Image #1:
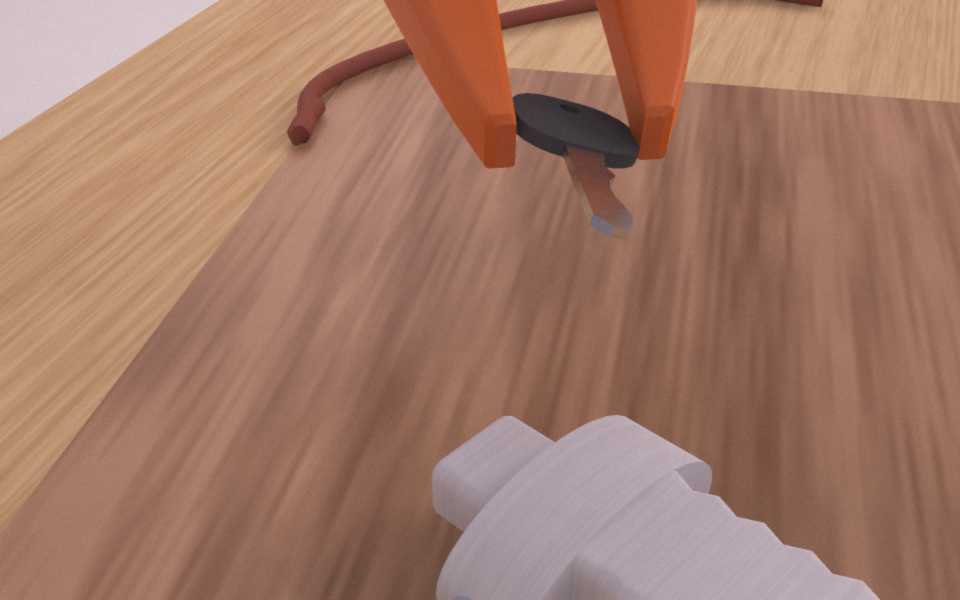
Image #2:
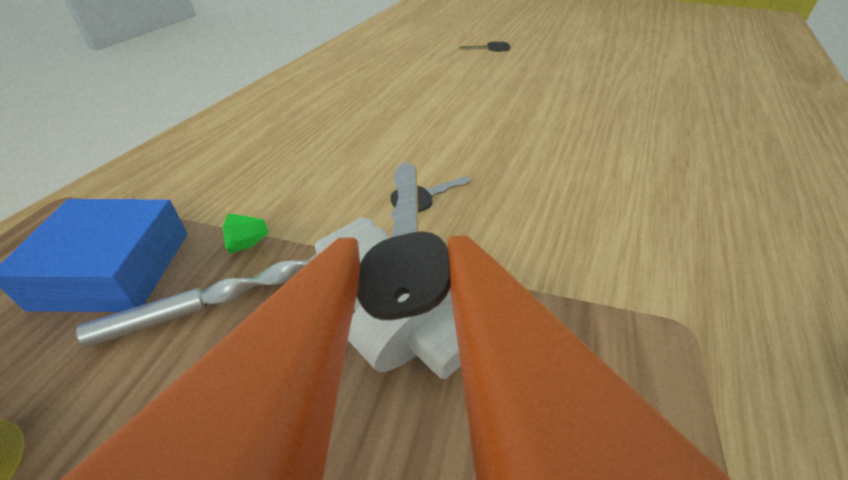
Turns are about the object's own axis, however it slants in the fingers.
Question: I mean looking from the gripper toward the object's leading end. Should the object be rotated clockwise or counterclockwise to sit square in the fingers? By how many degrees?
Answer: 18° clockwise
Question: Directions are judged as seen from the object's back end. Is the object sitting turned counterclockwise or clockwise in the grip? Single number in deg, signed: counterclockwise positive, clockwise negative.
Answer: 18
